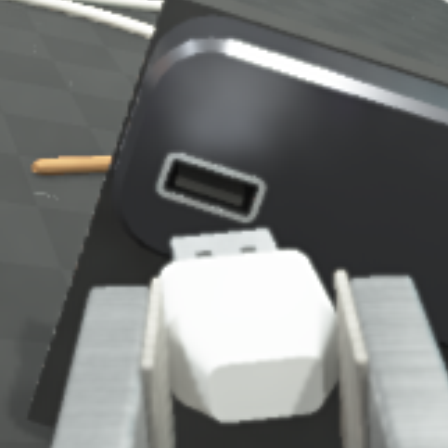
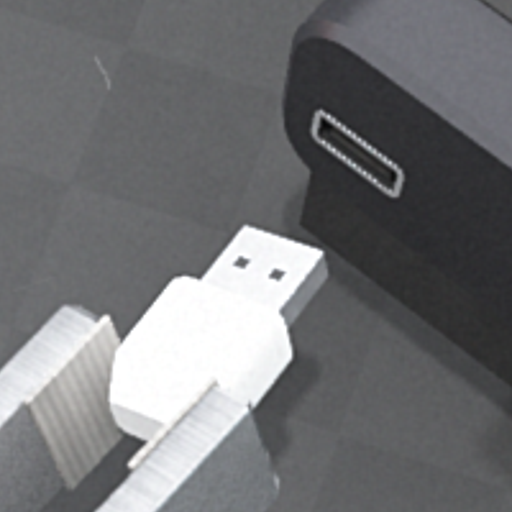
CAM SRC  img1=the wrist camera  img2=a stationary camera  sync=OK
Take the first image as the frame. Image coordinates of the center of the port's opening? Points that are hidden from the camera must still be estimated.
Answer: [211, 187]

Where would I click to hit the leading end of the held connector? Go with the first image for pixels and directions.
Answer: [220, 250]

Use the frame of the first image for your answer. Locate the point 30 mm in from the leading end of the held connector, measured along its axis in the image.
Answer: [263, 381]

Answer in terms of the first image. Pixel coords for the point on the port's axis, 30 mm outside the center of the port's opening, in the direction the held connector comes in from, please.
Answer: [209, 298]

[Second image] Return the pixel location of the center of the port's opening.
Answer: [357, 154]

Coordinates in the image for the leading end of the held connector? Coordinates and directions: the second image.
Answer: [287, 249]

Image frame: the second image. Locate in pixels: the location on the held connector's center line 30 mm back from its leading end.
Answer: [153, 420]

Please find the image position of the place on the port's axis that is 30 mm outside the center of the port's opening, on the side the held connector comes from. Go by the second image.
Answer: [204, 315]

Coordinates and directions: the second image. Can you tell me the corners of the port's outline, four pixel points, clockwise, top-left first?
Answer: [321, 114], [398, 172], [392, 193], [316, 136]

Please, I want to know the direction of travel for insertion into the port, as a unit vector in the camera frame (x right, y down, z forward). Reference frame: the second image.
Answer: [0.66, -0.72, 0.21]

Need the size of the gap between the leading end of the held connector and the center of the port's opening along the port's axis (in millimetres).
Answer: 16 mm

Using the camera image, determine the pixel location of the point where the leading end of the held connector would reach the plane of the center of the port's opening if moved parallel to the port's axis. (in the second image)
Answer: [366, 165]

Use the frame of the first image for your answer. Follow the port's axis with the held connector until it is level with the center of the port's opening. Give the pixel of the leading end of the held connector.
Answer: [220, 197]

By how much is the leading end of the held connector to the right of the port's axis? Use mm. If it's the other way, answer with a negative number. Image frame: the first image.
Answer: 1

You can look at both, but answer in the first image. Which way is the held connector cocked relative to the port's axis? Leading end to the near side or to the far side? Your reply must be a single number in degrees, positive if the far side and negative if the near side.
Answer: 3.3

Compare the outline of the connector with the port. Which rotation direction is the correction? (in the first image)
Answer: Clockwise

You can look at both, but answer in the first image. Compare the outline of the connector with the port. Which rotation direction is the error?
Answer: Counterclockwise

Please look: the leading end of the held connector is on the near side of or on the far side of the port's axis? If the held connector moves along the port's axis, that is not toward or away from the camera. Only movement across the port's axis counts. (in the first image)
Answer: far side

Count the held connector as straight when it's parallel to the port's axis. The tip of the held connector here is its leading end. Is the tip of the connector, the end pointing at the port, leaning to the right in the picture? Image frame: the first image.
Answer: No

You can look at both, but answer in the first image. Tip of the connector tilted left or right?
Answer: Left

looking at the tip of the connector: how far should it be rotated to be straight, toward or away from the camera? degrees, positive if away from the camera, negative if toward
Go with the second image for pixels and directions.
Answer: -6.9°
